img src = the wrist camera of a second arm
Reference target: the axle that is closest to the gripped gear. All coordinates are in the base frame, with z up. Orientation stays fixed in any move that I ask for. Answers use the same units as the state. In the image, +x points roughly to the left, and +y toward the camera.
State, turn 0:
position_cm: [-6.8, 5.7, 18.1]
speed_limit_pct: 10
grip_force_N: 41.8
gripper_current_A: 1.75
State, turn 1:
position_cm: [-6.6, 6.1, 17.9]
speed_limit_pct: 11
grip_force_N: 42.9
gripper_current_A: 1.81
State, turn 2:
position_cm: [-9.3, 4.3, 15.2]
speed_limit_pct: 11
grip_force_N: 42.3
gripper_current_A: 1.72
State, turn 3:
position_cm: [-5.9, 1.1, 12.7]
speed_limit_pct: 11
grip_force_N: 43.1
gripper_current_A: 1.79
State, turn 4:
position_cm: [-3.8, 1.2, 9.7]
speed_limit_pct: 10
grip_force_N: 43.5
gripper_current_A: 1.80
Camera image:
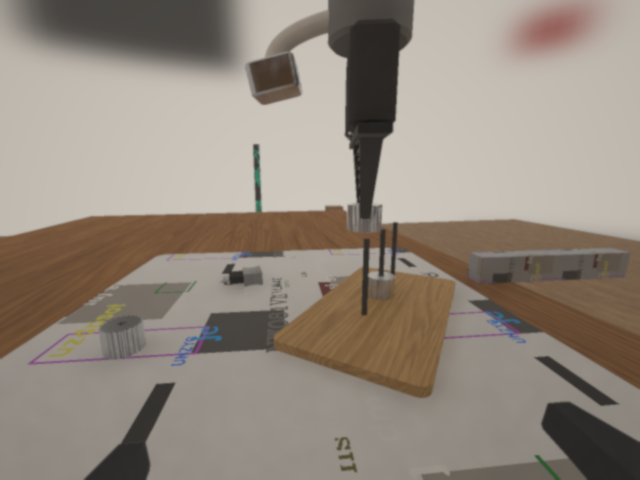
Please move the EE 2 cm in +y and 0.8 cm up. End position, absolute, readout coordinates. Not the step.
[-3.8, 3.2, 10.5]

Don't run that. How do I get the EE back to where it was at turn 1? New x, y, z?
[-6.6, 6.1, 17.9]
